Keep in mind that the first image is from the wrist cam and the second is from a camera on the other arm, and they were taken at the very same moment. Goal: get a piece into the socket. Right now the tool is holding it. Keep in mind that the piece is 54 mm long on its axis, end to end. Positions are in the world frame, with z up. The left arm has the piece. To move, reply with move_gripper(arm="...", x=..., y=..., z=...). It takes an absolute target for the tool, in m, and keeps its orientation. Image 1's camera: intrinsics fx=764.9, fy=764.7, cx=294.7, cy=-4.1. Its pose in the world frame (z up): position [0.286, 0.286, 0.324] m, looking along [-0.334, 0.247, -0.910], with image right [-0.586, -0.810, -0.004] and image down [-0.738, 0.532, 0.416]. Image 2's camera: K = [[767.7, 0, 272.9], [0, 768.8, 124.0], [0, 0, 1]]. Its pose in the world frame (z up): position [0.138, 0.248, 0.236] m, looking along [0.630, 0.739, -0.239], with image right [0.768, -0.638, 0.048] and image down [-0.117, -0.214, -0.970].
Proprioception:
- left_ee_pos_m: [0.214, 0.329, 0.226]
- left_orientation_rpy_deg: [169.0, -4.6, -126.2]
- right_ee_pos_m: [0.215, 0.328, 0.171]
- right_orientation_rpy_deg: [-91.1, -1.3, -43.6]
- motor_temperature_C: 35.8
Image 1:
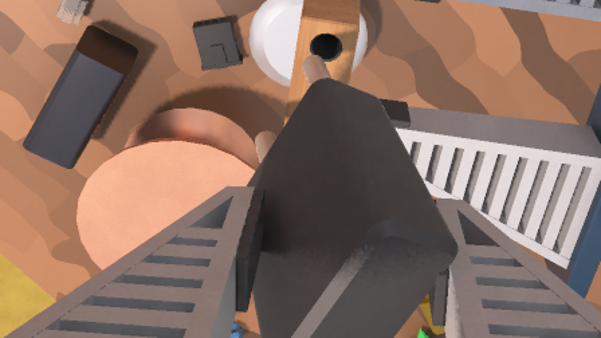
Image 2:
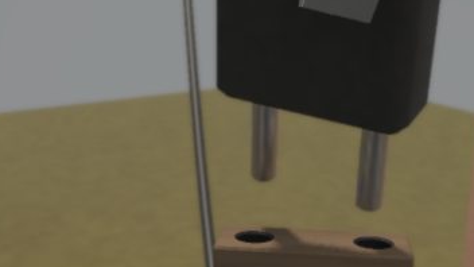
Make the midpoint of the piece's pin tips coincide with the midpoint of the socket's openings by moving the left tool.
move_gripper(arm="left", x=0.210, y=0.324, z=0.220)
